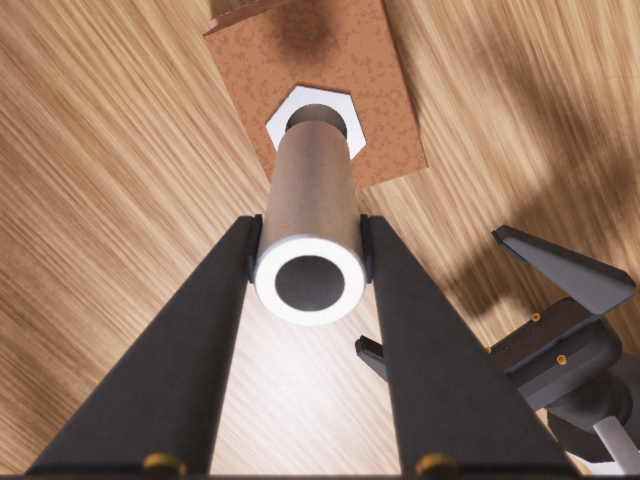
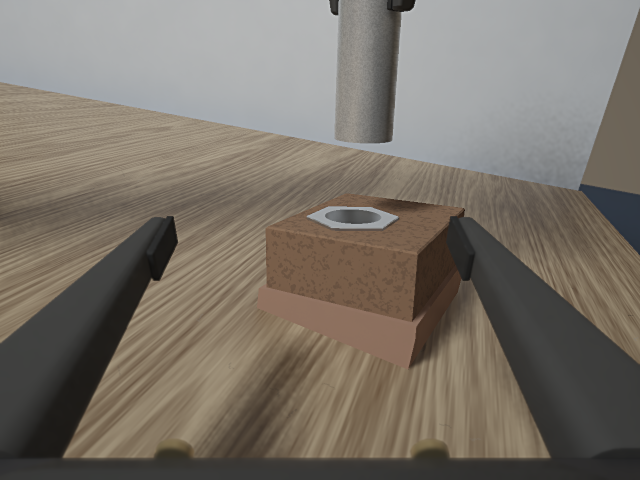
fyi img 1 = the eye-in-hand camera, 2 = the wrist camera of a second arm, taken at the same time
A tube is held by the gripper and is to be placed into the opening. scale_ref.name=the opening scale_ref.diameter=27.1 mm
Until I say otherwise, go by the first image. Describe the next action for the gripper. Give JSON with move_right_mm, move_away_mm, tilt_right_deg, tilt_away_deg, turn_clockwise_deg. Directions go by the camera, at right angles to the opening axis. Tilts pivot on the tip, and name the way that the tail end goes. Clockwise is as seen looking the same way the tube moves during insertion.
{"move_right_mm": 0.1, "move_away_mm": 4.2, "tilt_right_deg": -2, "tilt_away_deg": -1, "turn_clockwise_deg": 0}
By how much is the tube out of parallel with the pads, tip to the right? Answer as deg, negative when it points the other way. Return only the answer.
0
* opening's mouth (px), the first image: (316,134)
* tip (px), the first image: (313,155)
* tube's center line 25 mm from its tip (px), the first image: (312,185)
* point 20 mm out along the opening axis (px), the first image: (314,151)
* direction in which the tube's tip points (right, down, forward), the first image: [0.00, -0.52, 0.85]
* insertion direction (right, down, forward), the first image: [0.03, -0.50, 0.86]
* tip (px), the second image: (363,139)
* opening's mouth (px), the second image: (353,216)
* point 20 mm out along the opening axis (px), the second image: (354,174)
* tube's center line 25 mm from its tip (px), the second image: (366,81)
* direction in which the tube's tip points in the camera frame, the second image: [-0.02, 0.94, 0.34]
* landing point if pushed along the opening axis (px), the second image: (359,215)
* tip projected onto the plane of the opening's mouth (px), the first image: (317,125)
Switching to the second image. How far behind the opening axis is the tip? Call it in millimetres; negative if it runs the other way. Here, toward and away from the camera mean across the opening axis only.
2.7
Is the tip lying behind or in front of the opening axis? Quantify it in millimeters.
2.7 mm behind
